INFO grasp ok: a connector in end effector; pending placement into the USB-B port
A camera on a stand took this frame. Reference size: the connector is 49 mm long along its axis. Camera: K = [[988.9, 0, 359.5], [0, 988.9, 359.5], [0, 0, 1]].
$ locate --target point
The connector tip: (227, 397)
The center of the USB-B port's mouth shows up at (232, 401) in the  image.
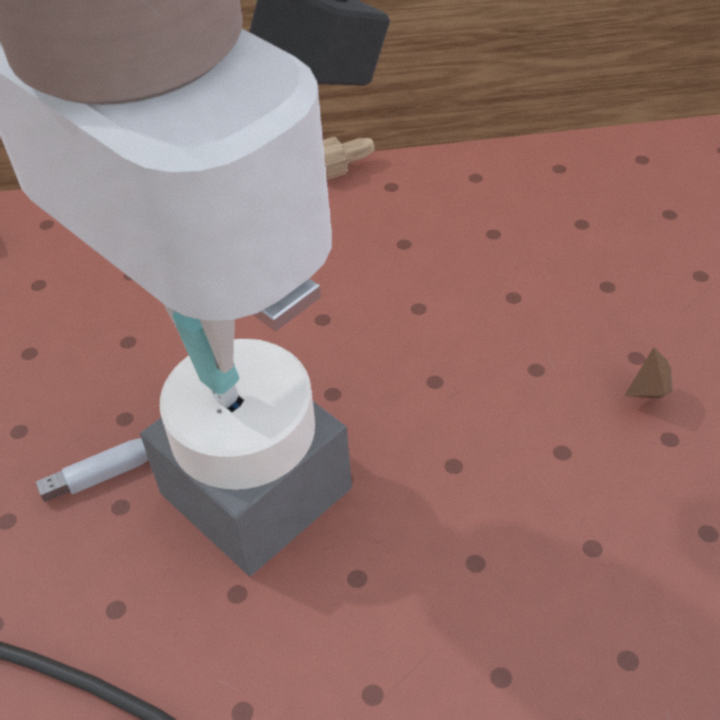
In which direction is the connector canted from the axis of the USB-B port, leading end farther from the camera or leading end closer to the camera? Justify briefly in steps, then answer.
Leading end at (227, 397)
30 mm back along its center line: (207, 349)
If it were straight, that would be at (215, 344)
The difference has a component of 2.3 px closer to the camera
At about 2.03 px/mm, that's 2.3 / 2.03 = 1.1 mm
Its tail end leans asin(1.1 / 30) = 2° that way, so its leading end points farther from the camera
Answer: Farther

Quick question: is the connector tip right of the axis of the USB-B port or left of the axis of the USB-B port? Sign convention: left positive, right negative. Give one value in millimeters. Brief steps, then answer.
Leading end at (227, 397), USB-B port at (232, 401)
Gap along the axis ≈ 1.5 mm
Pushed straight in, it lands at (227, 399)
Its miss has a component of 3.9 px left
Scale that way ≈ 2.63 px/mm
Offset = 3.9 / 2.63 = 1.5 mm
Answer: 1.5

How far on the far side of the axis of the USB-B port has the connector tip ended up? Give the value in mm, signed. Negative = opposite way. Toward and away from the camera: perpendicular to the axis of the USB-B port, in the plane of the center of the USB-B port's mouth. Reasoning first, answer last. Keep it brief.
Leading end at (227, 397), USB-B port at (232, 401)
Gap along the axis ≈ 1.5 mm
Pushed straight in, it lands at (227, 399)
Its miss has a component of 3.0 px farther from the camera
Scale that way ≈ 2.0 px/mm
Offset = 3.0 / 2.0 = 1.5 mm
Answer: 1.5

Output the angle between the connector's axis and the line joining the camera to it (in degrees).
38°

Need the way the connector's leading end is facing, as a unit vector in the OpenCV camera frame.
[0.13, 0.60, 0.79]

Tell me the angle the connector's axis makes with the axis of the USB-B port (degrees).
7°
